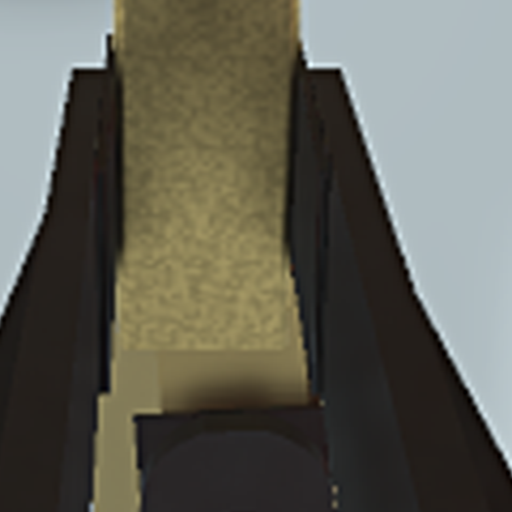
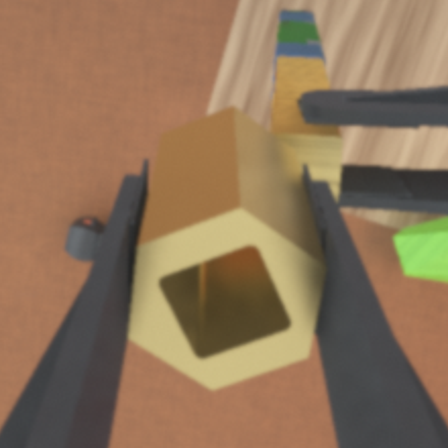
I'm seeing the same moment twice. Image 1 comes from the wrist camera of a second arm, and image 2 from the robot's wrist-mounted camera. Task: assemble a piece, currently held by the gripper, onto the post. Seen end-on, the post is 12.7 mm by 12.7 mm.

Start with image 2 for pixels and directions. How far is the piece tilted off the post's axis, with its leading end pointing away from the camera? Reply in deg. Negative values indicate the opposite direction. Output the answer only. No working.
-4
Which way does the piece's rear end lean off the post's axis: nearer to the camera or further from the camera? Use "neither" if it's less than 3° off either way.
Further
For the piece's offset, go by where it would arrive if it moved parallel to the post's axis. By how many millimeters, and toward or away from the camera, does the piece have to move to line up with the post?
2.2 mm toward the camera.
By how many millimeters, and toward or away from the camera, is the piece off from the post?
2.2 mm away from the camera.
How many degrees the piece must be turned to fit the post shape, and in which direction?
25° clockwise
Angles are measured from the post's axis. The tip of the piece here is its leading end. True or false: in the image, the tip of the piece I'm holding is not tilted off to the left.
False
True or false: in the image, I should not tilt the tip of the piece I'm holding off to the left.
True
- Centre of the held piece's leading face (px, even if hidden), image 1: [215, 210]
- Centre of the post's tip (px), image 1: [201, 295]
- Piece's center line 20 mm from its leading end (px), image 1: [228, 405]
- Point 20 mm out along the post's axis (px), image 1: [199, 490]
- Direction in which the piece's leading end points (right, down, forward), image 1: [-0.07, -0.96, -0.29]
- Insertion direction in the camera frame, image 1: [0.00, -0.92, -0.39]
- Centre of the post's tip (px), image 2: [303, 169]
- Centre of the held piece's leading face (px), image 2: [223, 176]
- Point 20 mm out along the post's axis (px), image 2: [306, 216]
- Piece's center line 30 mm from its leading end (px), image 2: [225, 270]
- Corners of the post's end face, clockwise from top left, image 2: [269, 132], [343, 137], [337, 206], [265, 201]
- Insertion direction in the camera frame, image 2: [0.10, -0.26, 0.96]
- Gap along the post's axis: 1.8 mm
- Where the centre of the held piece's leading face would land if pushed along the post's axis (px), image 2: [224, 172]
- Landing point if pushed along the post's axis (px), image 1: [215, 193]
